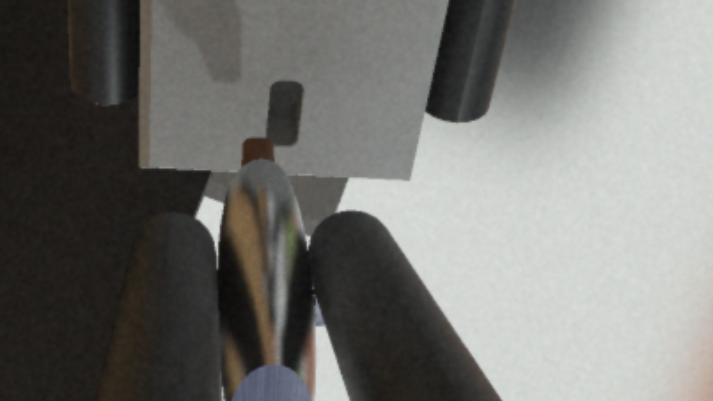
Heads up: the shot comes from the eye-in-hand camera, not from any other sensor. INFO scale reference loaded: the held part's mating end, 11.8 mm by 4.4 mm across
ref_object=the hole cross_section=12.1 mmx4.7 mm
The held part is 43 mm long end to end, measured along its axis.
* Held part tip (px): (256, 167)
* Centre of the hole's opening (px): (284, 114)
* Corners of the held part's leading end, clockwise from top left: (242, 137), (272, 137), (270, 195), (241, 196)
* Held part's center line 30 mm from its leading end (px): (266, 333)
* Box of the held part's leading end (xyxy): [241, 137, 272, 196]
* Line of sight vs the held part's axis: 43 degrees
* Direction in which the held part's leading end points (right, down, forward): [0.02, -0.70, 0.72]
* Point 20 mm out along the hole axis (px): (286, 210)
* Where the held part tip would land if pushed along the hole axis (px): (256, 121)
